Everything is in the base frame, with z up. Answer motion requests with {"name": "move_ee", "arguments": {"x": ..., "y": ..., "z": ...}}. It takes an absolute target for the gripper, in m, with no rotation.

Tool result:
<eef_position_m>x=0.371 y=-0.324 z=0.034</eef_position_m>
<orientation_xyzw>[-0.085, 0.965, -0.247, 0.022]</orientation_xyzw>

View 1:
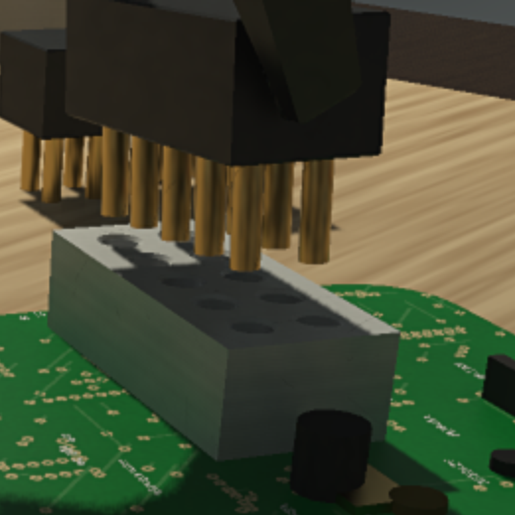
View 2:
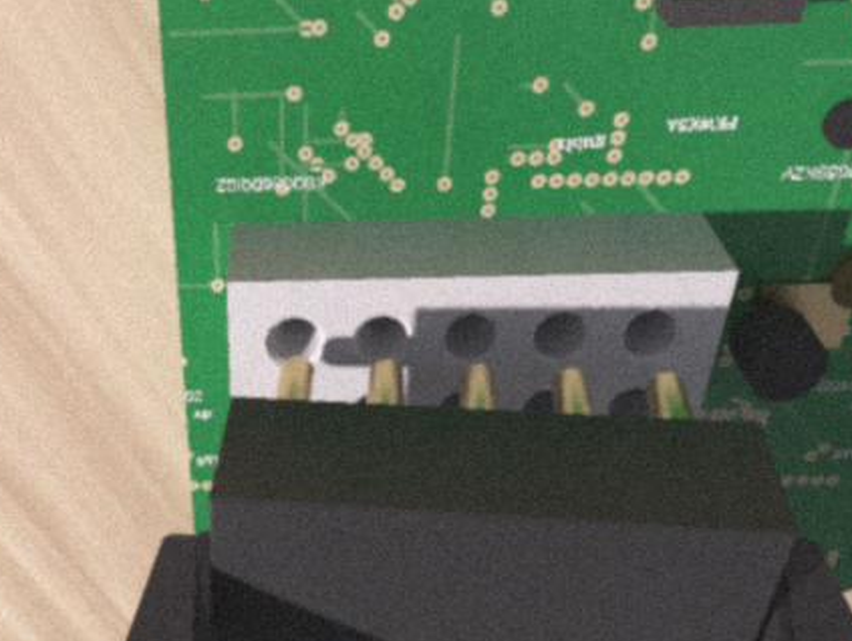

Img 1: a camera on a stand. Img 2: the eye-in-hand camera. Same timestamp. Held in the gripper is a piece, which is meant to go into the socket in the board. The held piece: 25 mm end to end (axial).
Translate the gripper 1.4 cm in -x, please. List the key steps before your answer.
Now at x=0.371 y=-0.324 z=0.034
Move by x=-0.014 y=0.000 z=0.000
x: 0.371 - 0.014 = 0.357
y: -0.324 + 0.000 = -0.324
z: 0.034 + 0.000 = 0.034
Answer: {"name": "move_ee", "arguments": {"x": 0.357, "y": -0.324, "z": 0.034}}
